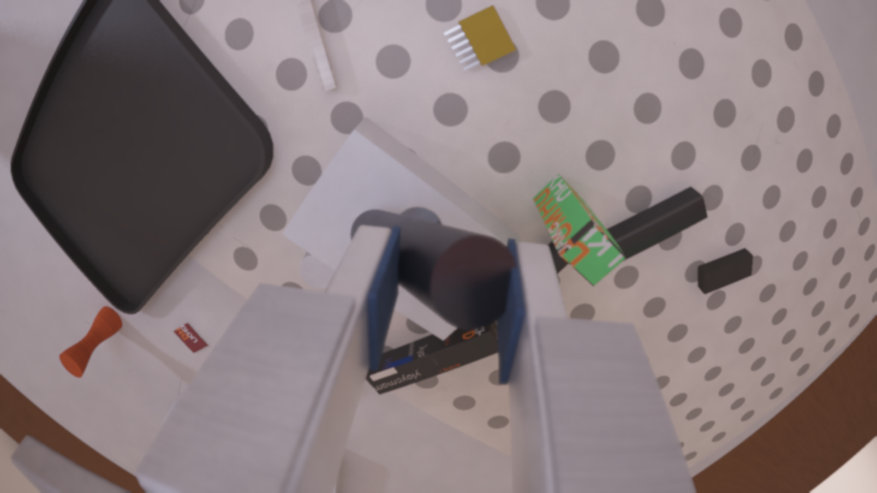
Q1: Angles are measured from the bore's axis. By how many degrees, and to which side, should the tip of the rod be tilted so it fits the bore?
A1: 16.9° to the right
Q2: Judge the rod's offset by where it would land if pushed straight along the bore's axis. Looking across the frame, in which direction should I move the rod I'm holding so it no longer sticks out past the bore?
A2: To the right.
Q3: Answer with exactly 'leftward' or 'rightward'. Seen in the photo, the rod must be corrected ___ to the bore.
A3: rightward
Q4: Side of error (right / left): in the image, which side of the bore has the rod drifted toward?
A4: Left
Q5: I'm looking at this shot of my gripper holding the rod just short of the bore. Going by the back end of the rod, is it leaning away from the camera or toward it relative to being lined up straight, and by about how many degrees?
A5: Toward the camera, 24.7°
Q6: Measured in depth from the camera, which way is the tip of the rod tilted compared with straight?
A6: Away from the camera
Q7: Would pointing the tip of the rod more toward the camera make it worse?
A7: No
